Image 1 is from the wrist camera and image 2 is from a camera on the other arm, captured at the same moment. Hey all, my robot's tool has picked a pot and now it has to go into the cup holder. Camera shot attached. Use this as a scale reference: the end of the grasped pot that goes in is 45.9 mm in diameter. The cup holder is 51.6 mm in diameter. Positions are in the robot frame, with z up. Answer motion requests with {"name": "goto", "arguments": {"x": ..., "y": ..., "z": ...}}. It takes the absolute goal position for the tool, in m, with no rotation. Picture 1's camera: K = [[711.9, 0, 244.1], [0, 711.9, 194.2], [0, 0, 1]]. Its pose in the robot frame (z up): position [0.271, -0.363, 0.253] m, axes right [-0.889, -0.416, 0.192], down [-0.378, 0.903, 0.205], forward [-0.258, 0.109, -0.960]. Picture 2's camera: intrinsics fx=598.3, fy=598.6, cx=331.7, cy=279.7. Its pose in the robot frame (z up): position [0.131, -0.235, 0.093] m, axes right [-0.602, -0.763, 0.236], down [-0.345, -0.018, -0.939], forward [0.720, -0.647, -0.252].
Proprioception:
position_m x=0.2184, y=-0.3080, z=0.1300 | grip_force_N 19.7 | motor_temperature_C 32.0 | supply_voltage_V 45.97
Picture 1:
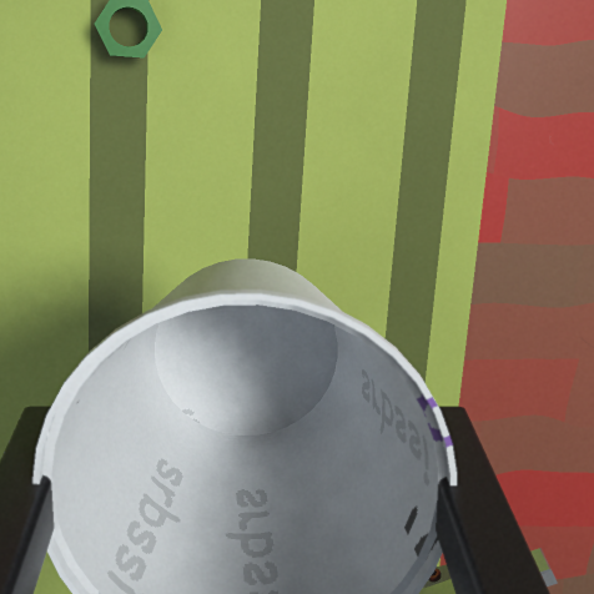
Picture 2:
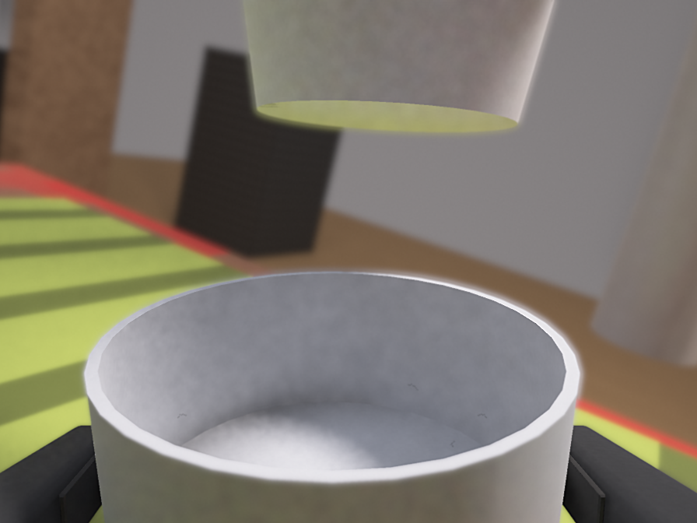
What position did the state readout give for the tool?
x=0.2184, y=-0.3080, z=0.1300
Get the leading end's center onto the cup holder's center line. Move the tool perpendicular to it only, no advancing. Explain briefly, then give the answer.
Now at x=0.2184, y=-0.3080, z=0.1300
Move by x=-0.0305, y=0.0352, z=-0.0043
x: 0.2184 - 0.0305 = 0.1879
y: -0.3080 + 0.0352 = -0.2728
z: 0.1300 - 0.0043 = 0.1257
So: {"name": "goto", "arguments": {"x": 0.1879, "y": -0.2728, "z": 0.1257}}
